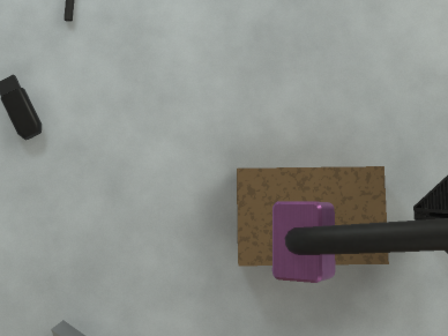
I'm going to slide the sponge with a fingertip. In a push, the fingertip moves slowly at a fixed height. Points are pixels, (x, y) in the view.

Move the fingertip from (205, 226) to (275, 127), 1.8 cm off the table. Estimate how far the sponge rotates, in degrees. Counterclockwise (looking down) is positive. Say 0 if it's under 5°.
-28
